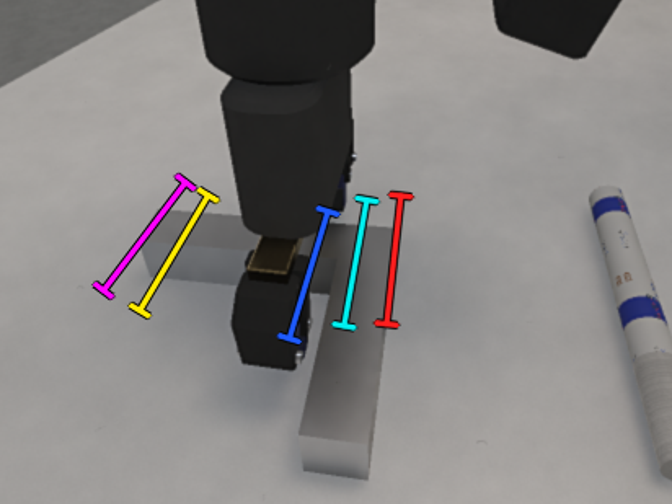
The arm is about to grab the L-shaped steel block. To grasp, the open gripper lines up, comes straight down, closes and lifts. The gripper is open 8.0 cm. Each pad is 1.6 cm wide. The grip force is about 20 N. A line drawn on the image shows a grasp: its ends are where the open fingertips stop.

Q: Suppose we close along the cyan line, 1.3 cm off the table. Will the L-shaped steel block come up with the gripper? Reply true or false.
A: false
